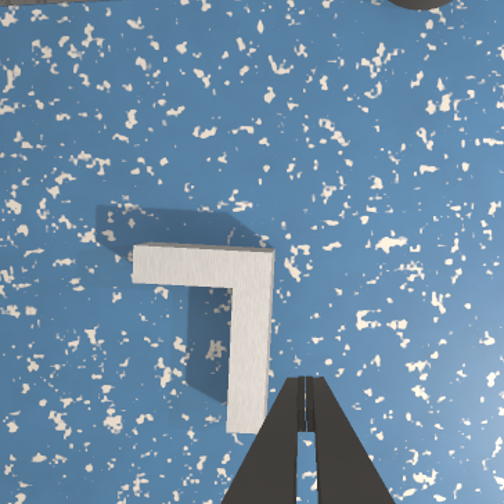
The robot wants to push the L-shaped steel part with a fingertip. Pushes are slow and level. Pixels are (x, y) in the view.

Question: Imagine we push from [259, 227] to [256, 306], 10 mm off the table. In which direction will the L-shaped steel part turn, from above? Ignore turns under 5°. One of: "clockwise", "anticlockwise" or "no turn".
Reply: clockwise
